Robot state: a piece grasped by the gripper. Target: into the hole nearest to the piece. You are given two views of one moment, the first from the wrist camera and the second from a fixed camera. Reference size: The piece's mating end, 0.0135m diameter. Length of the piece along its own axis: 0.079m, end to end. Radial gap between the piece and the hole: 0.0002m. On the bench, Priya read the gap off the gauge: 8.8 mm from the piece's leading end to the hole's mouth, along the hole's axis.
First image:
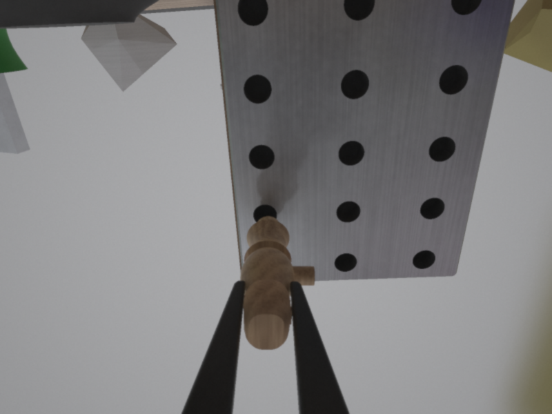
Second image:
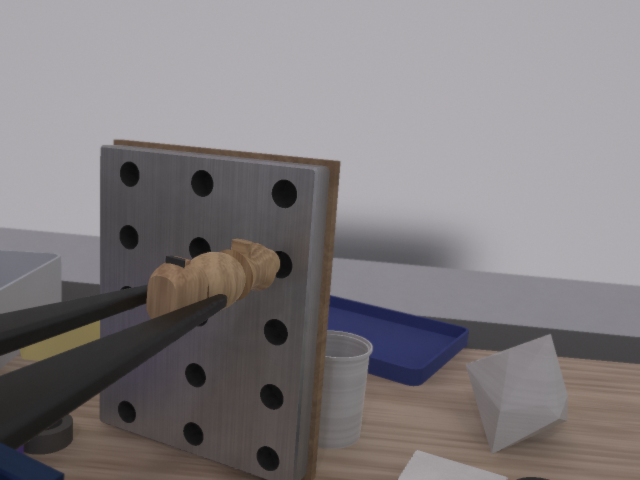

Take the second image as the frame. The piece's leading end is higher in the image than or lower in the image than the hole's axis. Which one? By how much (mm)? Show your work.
Tip at [268, 262], hole at [279, 264]
Gap along the axis ≈ 8.8 mm
Pushed straight in, it lands at [277, 259]
Its miss has a component of 6.1 px up in the image
Scale that way ≈ 2.02 px/mm
Offset = 6.1 / 2.02 = 3.0 mm
Answer: Higher, 3.0 mm

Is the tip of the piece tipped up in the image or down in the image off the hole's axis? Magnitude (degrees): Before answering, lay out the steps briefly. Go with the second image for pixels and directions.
Tip at [268, 262]
50 mm back along its center line: [207, 283]
If it were straight, that would be at [207, 283]
The difference has a component of 0.0 px down in the image
At about 2.46 px/mm, that's 0.0 / 2.46 = 0.0 mm
Its back end leans asin(0.0 / 50) = 0° that way
Answer: 0°
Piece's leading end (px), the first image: [268, 226]
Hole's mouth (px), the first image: [265, 215]
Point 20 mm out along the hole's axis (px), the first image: [264, 232]
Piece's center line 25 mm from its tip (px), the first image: [267, 251]
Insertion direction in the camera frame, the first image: [0.00, -0.44, 0.90]
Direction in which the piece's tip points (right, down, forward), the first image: [0.00, -0.44, 0.90]
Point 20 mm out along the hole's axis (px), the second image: [259, 272]
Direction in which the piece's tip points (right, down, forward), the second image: [0.42, -0.15, 0.90]
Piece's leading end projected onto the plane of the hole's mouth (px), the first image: [268, 218]
